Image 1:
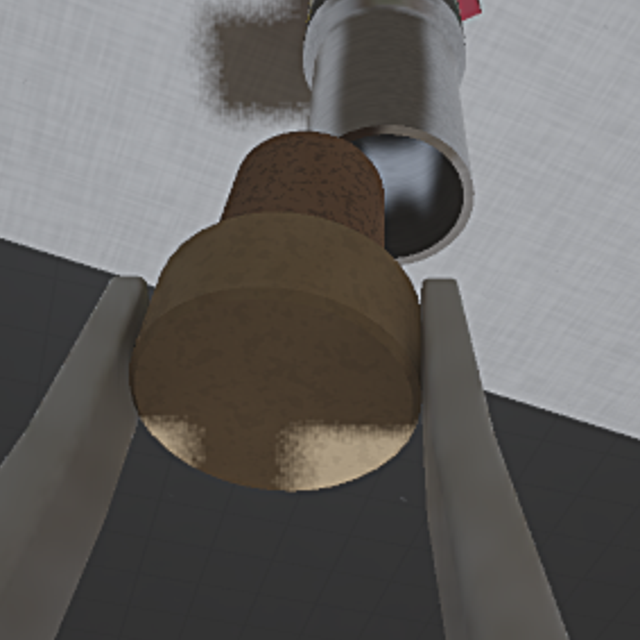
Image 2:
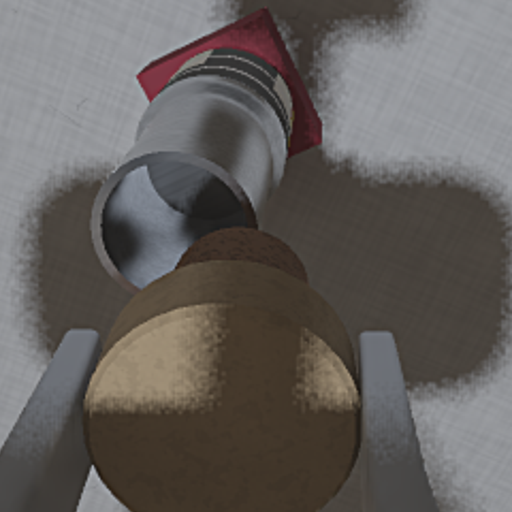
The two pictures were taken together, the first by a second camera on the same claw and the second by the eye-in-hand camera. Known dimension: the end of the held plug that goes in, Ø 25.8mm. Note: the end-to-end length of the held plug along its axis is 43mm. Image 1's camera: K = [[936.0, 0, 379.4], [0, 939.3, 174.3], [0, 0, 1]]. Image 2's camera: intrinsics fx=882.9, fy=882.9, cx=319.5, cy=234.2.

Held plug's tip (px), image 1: (309, 194)
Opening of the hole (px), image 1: (386, 199)
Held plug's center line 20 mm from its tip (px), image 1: (295, 277)
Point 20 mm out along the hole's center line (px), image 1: (388, 276)
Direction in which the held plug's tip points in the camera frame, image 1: [0.04, -0.57, 0.82]
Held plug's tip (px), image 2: (240, 291)
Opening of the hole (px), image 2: (174, 231)
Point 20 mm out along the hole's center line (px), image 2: (153, 277)
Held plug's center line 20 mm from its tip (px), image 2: (233, 347)
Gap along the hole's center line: 9 mm
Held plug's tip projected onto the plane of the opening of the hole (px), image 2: (245, 271)
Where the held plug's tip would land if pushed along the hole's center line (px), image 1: (312, 162)
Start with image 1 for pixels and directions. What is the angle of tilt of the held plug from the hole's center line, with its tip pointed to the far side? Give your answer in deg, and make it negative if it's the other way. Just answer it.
-0.2
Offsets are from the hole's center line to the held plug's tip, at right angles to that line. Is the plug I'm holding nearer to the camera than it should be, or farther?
It's nearer than it should be.
